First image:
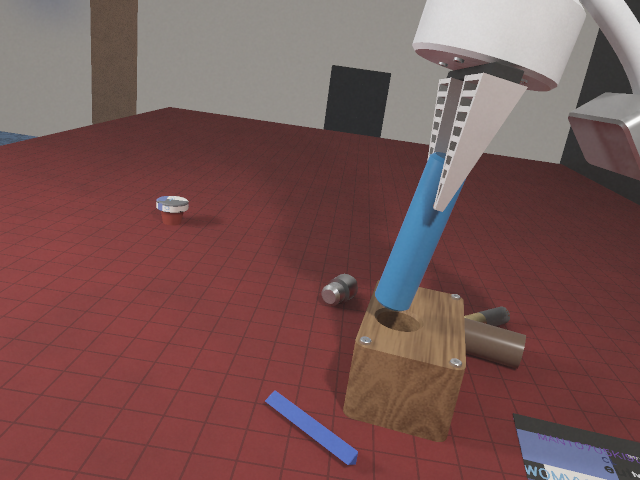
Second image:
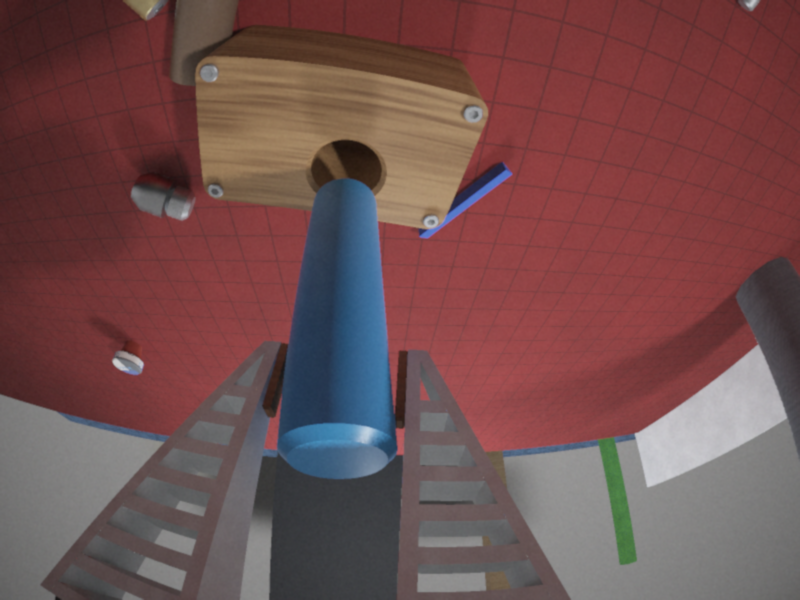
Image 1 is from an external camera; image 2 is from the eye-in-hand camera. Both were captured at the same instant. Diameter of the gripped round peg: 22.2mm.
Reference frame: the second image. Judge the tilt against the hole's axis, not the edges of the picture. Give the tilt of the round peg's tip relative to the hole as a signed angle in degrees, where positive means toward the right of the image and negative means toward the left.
-2°
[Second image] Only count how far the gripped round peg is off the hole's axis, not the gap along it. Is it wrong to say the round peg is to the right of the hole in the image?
No
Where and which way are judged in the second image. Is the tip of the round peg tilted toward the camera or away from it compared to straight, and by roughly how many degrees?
Away from the camera, 10°
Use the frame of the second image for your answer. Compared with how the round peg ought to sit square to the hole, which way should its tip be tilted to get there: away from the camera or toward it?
Toward it
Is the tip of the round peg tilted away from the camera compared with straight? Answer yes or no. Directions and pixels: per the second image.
yes
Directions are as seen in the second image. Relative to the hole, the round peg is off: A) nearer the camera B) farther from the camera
B
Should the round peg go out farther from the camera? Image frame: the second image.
No
